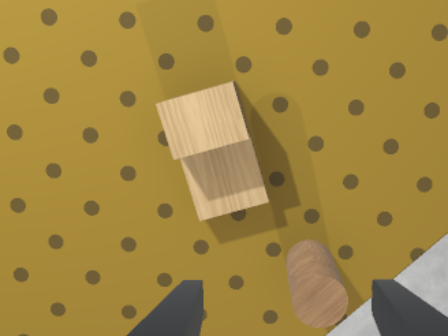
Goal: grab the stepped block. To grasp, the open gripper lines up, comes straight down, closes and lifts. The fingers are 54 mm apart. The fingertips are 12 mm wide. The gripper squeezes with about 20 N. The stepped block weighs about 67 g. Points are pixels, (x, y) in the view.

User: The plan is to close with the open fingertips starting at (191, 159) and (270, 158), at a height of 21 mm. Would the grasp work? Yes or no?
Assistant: No
